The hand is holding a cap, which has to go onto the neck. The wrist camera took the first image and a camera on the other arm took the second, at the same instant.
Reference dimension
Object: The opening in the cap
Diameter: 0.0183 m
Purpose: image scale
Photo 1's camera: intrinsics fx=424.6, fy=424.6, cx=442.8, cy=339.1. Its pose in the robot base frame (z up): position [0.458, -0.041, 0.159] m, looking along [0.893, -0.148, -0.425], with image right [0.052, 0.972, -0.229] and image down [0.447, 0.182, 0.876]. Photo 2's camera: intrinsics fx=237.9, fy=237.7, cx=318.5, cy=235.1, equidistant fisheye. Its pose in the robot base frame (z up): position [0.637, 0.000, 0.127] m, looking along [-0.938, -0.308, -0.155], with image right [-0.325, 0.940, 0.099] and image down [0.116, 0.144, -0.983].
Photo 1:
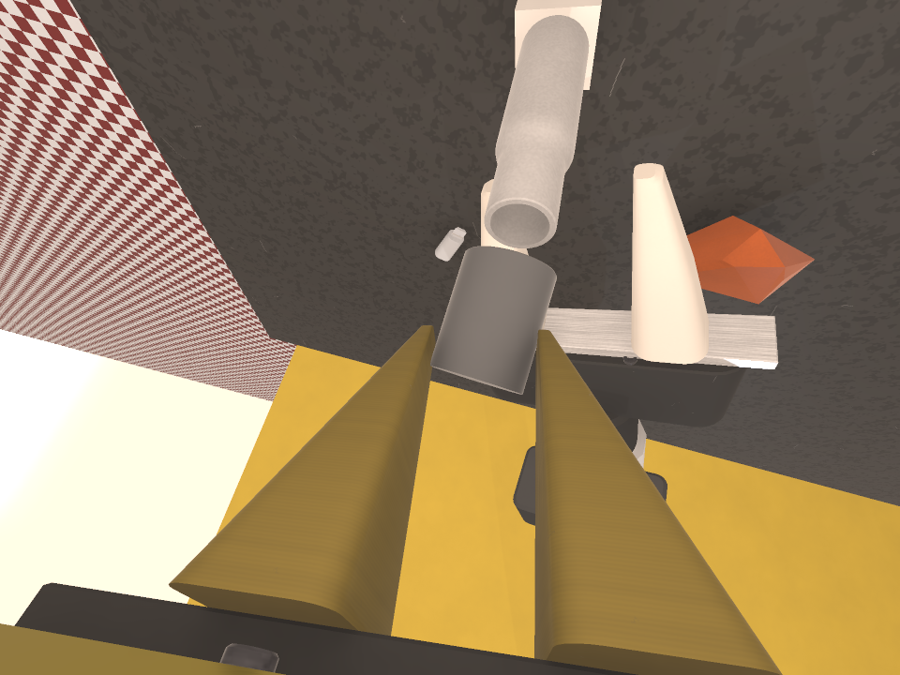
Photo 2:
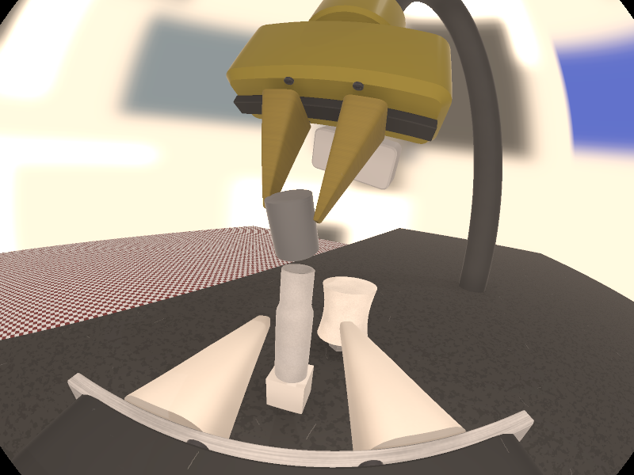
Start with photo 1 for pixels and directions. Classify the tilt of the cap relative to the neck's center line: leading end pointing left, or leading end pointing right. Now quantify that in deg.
Right, 5°
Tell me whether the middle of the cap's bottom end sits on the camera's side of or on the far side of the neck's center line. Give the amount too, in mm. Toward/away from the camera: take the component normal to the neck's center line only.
Far side, 2.2 mm
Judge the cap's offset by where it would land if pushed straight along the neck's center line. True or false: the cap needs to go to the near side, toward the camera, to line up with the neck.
True
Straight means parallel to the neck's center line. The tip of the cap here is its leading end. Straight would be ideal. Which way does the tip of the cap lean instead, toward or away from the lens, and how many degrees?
Toward the lens, 20°
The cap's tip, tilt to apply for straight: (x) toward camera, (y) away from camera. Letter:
y
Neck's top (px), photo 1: (519, 225)
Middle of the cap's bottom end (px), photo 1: (510, 265)
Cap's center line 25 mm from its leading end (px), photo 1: (477, 372)
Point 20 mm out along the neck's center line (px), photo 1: (504, 299)
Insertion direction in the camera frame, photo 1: [0.23, -0.88, 0.43]
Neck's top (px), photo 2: (298, 268)
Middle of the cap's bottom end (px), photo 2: (297, 250)
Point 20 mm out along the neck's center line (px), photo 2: (301, 228)
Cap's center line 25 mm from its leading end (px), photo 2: (288, 199)
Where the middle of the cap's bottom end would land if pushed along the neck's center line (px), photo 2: (295, 269)
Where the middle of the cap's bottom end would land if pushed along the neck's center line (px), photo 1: (516, 232)
